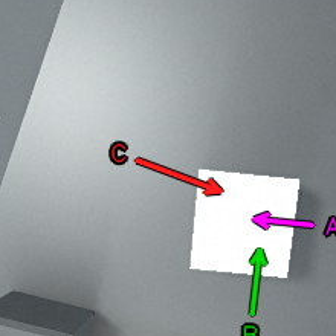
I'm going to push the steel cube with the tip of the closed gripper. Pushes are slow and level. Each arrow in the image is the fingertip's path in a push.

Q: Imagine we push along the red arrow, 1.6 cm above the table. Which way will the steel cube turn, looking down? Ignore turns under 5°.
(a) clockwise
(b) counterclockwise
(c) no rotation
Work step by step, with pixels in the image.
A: The push goes from (137, 160) to (219, 190).
In the image, it goes mostly right.
The center of mass is at (241, 220).
The push's line passes above the center of mass.
Pushing right, above the center of mass, turns it clockwise.
Answer: a
